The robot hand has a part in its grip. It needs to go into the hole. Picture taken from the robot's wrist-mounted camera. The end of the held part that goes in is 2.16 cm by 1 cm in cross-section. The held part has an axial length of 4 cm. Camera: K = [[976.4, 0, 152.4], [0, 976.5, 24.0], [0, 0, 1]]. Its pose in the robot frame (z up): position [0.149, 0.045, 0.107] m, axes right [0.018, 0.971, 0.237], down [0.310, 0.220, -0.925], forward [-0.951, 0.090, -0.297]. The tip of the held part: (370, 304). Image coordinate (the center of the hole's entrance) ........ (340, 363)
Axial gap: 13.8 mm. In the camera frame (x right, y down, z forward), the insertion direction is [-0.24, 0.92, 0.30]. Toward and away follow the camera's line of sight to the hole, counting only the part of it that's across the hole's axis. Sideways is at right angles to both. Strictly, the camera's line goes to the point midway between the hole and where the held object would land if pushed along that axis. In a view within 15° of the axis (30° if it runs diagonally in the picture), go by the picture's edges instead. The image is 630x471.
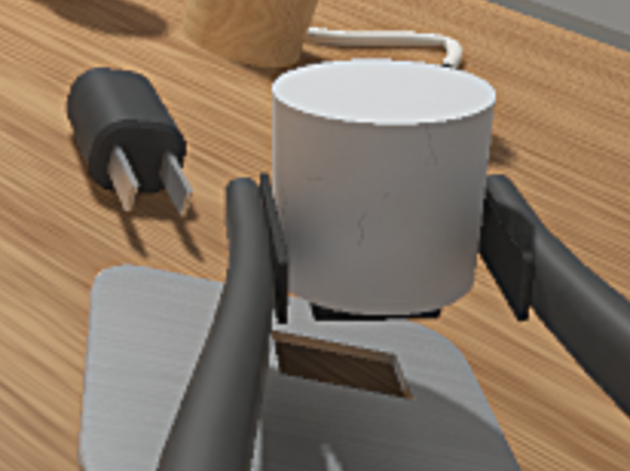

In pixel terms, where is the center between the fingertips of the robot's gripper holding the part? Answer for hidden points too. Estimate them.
(365, 198)

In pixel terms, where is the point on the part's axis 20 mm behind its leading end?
(376, 201)

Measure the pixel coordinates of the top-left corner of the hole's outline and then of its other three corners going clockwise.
(270, 329), (395, 354), (414, 400), (280, 373)

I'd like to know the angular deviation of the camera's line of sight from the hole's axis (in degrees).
58

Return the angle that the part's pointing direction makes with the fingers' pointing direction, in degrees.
90

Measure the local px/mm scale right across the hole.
5.8

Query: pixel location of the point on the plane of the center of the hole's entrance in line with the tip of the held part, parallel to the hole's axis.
(347, 369)

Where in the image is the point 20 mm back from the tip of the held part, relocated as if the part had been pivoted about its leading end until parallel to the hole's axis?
(406, 204)

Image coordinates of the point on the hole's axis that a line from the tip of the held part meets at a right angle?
(363, 299)

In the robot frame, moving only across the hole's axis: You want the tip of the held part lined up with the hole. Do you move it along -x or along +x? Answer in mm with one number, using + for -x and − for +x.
1

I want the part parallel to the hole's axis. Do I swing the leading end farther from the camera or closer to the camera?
closer

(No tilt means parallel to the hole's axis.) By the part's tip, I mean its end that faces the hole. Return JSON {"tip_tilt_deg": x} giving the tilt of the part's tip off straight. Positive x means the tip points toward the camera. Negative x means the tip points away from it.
{"tip_tilt_deg": -6}

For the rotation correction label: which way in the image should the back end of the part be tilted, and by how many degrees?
Right, 14°

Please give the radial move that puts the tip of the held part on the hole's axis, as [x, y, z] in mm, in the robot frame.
[-1.2, -1.0, 0.0]

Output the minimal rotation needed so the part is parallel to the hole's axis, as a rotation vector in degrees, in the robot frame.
[-15, 0, 0]

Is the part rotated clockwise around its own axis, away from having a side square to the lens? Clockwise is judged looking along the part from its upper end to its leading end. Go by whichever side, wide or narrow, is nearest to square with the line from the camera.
no

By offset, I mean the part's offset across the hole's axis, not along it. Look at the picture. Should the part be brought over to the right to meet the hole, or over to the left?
left

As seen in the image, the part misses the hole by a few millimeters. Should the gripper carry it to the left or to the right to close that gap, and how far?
To the left, 1 mm
